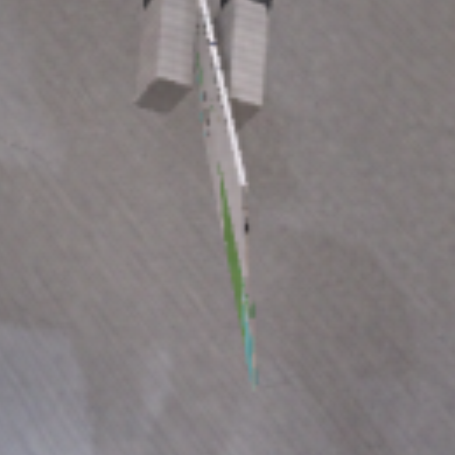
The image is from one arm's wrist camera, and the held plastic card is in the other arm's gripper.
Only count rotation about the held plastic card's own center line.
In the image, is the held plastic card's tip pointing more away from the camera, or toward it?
Toward
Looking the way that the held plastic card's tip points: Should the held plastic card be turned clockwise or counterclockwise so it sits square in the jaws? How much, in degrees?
Counterclockwise, 23.8°
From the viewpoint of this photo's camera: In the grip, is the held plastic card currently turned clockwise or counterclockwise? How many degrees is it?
Counterclockwise, 23.8°
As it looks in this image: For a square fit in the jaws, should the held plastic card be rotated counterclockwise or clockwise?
Clockwise
